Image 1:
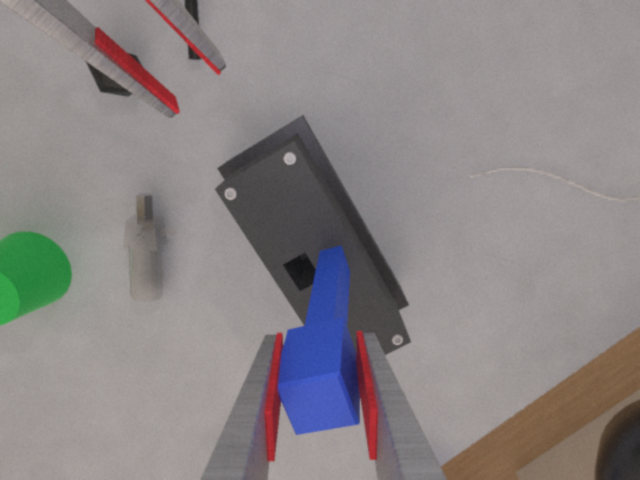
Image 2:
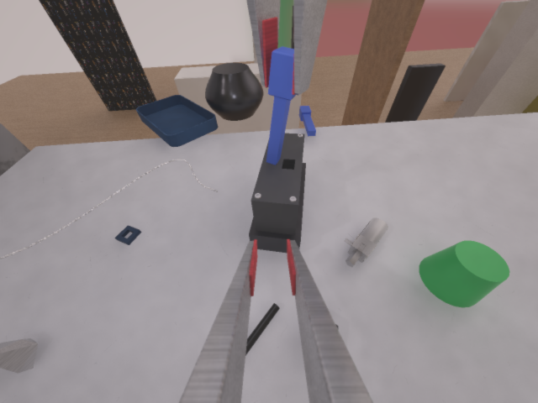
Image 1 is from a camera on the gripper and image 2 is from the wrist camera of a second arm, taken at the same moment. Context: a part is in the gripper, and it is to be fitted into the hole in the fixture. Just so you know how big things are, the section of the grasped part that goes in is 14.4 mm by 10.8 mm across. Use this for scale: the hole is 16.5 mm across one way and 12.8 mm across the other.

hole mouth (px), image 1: [302, 272]
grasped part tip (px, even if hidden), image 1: [335, 260]
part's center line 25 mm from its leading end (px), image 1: [331, 286]
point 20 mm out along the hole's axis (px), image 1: [301, 288]
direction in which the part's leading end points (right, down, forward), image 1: [0.10, -0.41, 0.91]
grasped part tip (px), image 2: [273, 160]
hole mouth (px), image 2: [288, 164]
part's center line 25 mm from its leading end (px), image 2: [276, 139]
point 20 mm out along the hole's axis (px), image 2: [289, 147]
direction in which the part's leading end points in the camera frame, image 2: [-0.11, 0.67, 0.73]
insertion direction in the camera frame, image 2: [0.04, 0.66, 0.75]
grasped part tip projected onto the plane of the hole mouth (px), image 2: [273, 161]
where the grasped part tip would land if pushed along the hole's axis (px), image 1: [335, 259]
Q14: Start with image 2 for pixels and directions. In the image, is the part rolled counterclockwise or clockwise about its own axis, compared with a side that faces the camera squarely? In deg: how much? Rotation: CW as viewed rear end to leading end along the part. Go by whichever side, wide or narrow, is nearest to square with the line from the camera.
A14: Can't tell exactly from this view: probably between 25 degrees clockwise and 3 degrees counterclockwise. A closer look or another angle would help.
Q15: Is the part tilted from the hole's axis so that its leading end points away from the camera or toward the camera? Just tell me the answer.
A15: toward
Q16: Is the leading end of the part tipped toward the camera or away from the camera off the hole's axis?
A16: toward
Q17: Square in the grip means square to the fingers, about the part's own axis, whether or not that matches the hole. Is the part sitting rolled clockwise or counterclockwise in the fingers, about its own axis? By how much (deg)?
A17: counterclockwise, 17 degrees
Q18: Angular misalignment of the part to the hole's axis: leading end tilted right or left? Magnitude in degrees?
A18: left, 8 degrees
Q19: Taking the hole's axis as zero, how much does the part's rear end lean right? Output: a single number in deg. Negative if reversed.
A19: 8
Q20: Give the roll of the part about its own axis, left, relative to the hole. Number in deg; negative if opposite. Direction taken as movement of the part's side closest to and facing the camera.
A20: 12
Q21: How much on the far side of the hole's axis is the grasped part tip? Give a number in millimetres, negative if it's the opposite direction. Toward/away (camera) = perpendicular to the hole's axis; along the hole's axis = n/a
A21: 4.4
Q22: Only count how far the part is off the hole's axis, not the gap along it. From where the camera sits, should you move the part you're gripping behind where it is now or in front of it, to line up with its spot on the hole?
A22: In front
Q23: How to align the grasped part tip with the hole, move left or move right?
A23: right
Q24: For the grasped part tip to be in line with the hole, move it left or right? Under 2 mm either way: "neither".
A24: right
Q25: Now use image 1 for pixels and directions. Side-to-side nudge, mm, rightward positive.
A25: -16.0 mm
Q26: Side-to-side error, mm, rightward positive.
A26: 16.0 mm
